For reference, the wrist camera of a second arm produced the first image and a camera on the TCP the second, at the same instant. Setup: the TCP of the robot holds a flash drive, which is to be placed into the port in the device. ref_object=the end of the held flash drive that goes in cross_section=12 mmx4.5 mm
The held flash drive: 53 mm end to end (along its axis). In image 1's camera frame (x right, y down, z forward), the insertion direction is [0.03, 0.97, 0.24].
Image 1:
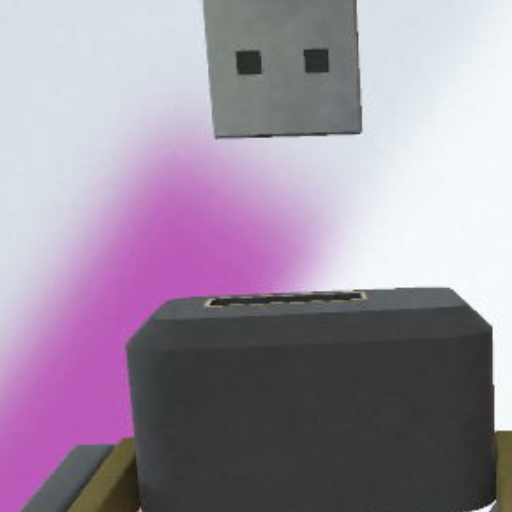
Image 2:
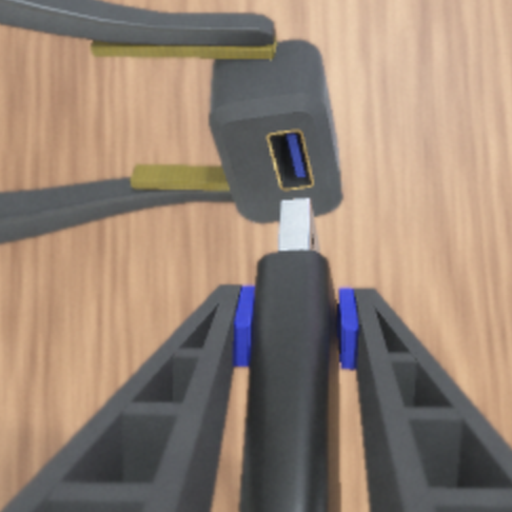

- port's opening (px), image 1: (286, 299)
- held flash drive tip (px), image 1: (289, 135)
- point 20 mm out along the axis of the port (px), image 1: (270, 48)
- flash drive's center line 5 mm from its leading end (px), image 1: (284, 71)
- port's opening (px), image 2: (291, 160)
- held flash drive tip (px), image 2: (301, 224)
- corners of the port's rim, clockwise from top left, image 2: (268, 135), (299, 130), (312, 185), (282, 189)
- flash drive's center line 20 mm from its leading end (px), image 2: (297, 334)
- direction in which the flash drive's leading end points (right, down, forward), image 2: [-0.01, -0.72, 0.69]
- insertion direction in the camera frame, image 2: [-0.07, -0.72, 0.69]
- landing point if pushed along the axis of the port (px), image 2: (298, 164)
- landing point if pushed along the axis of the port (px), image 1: (298, 297)
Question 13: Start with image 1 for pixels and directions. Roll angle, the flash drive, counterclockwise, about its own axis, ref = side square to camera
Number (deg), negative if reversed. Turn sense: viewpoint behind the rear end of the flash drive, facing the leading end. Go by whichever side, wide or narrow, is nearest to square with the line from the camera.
-2
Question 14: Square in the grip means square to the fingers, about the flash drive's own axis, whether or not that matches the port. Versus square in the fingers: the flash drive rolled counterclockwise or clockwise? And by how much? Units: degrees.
10 deg counterclockwise
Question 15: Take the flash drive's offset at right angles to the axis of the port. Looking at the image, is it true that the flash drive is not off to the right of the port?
No
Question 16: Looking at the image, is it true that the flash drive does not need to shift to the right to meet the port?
Yes
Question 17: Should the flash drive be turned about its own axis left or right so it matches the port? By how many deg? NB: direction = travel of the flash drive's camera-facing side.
1 deg right
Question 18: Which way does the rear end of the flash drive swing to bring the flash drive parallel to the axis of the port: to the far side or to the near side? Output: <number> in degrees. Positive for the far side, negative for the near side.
3
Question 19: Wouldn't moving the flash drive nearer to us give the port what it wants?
Yes
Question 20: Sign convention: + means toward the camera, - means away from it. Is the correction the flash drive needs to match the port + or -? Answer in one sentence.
The correction is +.
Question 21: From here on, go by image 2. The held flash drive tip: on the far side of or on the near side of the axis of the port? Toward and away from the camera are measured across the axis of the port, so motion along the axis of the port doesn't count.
far side
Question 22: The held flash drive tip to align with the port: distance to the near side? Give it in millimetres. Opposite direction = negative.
0.9
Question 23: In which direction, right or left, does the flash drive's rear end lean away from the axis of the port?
left
